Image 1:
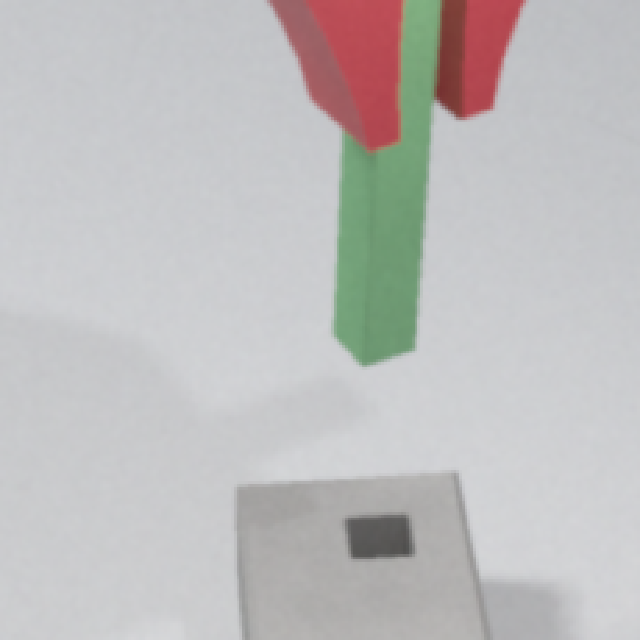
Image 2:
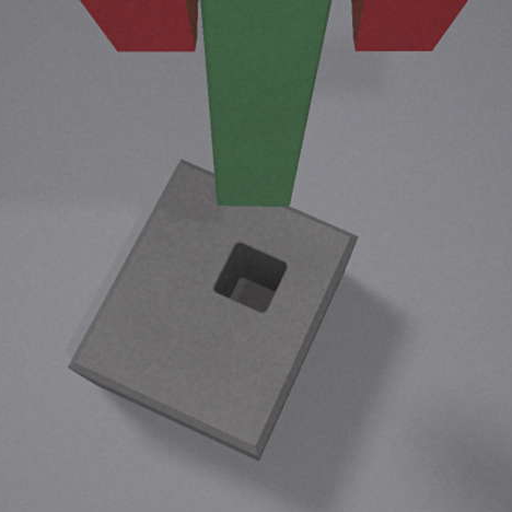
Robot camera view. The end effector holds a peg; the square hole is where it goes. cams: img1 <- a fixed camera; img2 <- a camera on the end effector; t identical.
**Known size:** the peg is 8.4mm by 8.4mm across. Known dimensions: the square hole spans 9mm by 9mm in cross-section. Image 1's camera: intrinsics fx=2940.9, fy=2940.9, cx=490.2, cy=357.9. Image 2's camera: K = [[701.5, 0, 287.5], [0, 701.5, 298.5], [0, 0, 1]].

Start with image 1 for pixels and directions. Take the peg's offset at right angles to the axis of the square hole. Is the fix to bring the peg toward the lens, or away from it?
Toward the lens, 3 mm.
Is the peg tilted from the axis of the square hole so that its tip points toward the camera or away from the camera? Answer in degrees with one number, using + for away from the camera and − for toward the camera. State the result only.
1
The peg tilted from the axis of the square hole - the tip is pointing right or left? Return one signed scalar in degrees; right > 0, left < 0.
-2
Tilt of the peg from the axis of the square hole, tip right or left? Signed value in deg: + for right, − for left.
-2
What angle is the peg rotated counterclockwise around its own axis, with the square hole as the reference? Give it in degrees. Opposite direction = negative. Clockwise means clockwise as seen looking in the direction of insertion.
25
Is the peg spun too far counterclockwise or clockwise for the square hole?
Counterclockwise
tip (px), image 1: [374, 341]
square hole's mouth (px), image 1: [380, 535]
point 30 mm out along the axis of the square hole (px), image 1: [381, 364]
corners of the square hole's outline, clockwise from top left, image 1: [344, 516], [408, 512], [416, 554], [351, 559]
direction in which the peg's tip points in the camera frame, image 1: [-0.07, 0.78, 0.62]
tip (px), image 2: [253, 171]
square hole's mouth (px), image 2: [251, 276]
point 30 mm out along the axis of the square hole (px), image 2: [248, 202]
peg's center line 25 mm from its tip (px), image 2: [260, 46]
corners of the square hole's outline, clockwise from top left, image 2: [237, 240], [288, 263], [265, 313], [212, 290]
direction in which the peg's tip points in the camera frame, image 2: [-0.07, 0.23, 0.97]
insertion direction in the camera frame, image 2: [-0.04, 0.26, 0.97]
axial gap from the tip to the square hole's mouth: 32 mm
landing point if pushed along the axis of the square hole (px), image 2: [255, 258]
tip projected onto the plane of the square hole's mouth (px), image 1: [372, 521]
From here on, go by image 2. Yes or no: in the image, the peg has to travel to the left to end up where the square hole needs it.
Yes
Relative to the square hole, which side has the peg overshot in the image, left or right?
Right
